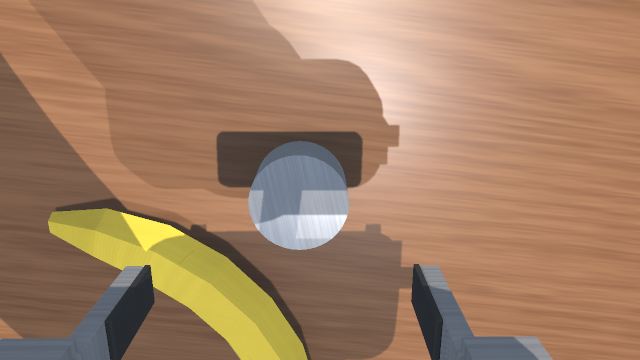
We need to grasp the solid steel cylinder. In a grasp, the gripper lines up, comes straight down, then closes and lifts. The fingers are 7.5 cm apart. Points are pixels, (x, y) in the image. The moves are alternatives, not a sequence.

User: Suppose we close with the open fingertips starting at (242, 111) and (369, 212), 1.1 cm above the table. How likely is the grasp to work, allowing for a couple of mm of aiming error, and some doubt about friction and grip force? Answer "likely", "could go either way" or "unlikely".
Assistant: could go either way

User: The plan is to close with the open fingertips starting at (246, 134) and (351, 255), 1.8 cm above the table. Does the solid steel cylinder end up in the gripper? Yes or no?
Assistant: Yes

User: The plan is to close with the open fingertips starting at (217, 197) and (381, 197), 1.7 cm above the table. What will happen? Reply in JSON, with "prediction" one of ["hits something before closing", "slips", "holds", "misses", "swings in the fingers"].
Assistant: {"prediction": "holds"}

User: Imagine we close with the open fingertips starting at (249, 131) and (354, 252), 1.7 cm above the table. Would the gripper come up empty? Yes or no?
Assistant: No

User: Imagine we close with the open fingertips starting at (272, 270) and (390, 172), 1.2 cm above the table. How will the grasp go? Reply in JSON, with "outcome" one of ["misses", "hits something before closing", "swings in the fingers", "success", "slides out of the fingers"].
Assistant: {"outcome": "slides out of the fingers"}

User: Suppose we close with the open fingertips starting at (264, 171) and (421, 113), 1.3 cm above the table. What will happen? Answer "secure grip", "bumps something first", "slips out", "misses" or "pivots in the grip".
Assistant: bumps something first
